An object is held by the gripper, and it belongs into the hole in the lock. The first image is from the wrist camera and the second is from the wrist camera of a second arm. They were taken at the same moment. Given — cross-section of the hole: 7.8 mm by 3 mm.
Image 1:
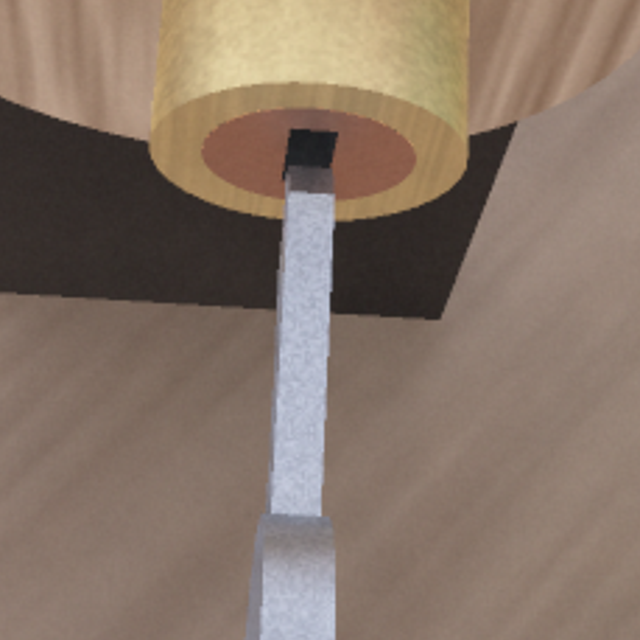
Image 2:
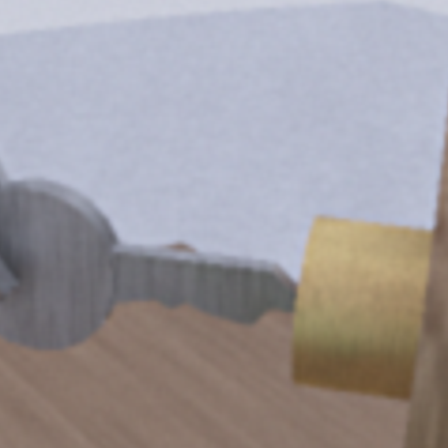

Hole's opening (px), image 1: (309, 156)
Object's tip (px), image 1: (309, 174)
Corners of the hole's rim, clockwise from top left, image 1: (290, 127), (338, 131), (327, 184), (281, 180)
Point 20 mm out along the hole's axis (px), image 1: (293, 467)
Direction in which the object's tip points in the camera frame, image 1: [0.00, -0.88, 0.48]
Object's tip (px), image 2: (297, 299)
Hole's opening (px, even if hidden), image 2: (307, 300)
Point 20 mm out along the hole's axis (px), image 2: (144, 279)
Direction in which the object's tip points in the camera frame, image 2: [0.97, 0.14, -0.21]
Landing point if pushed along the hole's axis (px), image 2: (307, 300)
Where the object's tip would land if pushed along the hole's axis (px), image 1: (310, 156)

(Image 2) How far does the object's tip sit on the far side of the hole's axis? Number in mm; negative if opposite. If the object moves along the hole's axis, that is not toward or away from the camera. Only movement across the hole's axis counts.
0.0

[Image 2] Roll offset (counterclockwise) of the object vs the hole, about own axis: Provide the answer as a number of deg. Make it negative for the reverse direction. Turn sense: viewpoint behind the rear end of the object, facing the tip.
0

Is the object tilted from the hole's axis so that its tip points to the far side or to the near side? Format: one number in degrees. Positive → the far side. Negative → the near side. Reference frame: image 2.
0

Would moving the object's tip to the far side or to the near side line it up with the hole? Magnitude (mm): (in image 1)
0.0 mm

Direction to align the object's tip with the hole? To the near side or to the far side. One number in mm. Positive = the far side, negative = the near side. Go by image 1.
0.0
